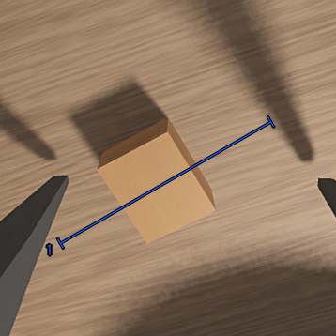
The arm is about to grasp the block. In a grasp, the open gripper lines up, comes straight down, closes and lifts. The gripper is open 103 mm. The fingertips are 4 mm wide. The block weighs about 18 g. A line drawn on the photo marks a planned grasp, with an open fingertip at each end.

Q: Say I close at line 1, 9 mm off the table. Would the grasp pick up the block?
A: Yes
